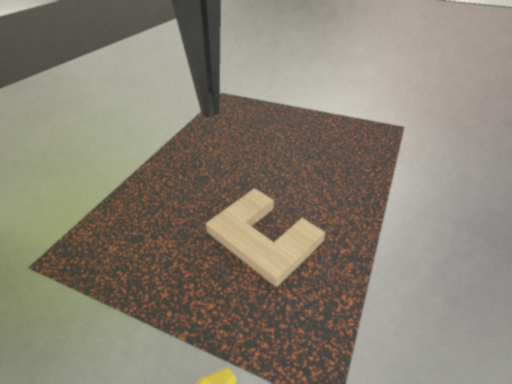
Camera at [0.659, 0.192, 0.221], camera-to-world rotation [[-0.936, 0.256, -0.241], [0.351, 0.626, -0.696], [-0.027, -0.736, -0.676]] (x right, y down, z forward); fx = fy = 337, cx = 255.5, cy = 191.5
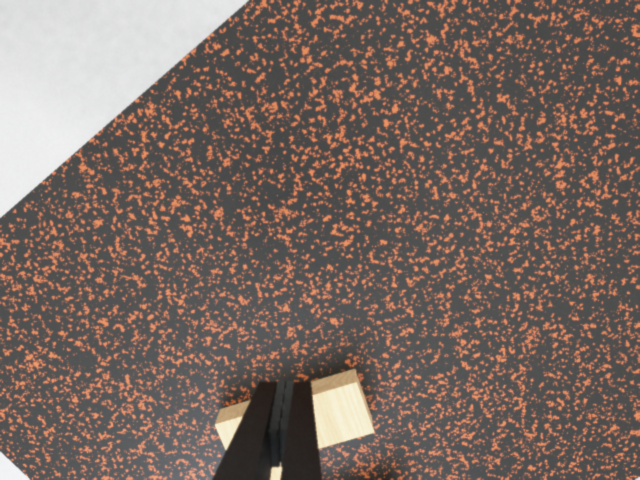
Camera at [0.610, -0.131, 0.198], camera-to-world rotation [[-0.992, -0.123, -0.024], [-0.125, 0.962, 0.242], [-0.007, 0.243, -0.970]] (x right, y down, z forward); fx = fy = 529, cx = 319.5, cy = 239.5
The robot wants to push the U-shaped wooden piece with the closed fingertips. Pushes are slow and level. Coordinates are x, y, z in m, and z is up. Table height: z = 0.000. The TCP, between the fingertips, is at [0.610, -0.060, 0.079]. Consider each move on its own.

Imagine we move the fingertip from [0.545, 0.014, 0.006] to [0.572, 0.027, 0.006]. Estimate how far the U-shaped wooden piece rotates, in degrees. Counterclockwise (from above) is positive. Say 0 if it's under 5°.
-15

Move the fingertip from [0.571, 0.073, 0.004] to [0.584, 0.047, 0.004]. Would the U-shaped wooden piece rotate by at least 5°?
No

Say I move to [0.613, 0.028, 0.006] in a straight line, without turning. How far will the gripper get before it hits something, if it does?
About 0.107 m

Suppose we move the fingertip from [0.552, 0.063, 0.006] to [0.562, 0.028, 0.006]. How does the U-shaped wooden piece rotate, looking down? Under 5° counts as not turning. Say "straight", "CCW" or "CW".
CCW

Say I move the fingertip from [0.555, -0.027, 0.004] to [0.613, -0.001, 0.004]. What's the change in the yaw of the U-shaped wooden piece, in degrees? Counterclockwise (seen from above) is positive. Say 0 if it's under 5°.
38

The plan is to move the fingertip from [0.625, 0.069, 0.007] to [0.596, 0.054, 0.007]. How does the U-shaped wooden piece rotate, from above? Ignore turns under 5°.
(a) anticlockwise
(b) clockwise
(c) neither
a

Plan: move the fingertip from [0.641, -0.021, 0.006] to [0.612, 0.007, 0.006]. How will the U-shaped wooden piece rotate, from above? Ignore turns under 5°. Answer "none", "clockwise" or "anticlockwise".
none

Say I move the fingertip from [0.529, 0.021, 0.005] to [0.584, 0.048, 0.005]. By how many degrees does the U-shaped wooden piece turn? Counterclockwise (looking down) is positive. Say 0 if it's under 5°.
-35

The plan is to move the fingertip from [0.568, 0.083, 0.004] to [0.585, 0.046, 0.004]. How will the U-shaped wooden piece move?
It slides along with almost no turn.

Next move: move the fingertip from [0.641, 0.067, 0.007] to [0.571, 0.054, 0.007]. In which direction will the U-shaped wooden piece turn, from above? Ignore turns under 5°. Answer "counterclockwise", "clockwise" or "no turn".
counterclockwise

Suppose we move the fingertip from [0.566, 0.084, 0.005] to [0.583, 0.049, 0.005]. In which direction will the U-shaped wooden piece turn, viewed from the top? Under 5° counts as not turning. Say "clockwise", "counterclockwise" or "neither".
neither
